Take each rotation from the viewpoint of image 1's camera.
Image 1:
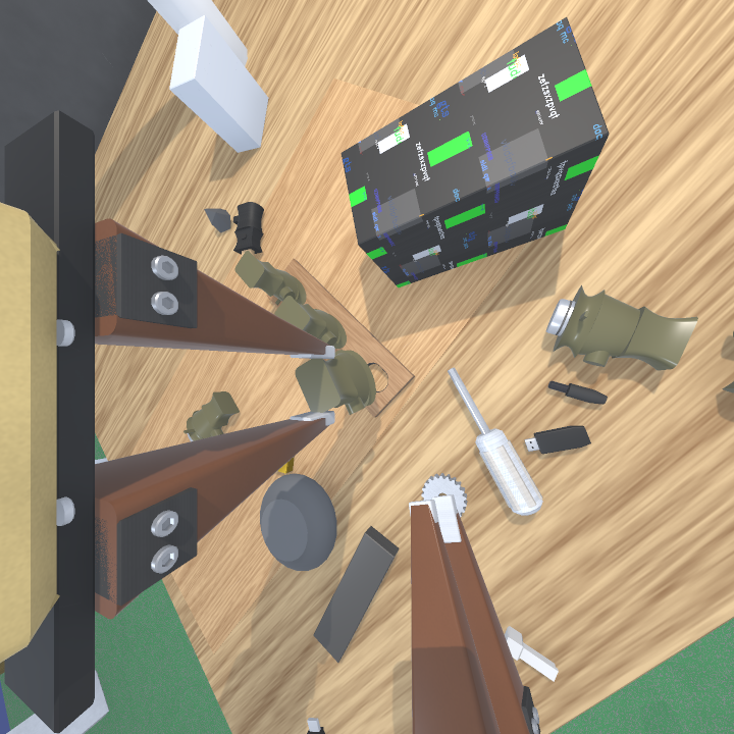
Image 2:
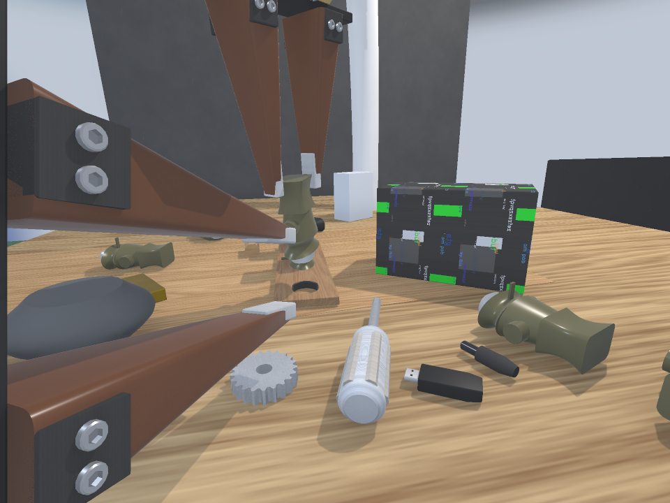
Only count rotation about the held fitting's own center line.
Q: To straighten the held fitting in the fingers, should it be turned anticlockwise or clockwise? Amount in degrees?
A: 26 degrees clockwise

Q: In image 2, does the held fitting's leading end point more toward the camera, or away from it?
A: away
